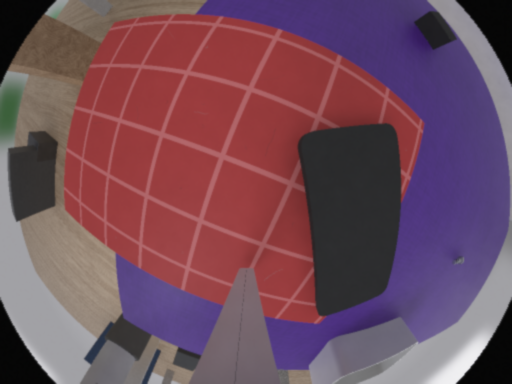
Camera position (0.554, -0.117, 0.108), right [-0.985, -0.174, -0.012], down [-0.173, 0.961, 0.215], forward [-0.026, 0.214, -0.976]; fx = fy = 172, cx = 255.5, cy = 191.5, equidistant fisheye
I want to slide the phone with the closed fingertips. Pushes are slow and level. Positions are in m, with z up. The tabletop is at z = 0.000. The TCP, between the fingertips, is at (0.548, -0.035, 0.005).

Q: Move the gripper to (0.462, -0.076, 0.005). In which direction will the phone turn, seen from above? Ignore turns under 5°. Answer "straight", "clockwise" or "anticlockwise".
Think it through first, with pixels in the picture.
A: The push goes from (246, 270) to (365, 235).
In the picture, it goes mostly right.
The center of mass is at (360, 237).
The push's line passes through the center of mass.
Pushing right, through the center of mass, slides it with almost no turn.
Answer: straight

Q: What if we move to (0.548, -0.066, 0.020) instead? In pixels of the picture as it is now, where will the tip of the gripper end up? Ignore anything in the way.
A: (253, 245)

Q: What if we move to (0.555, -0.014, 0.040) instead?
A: (227, 322)
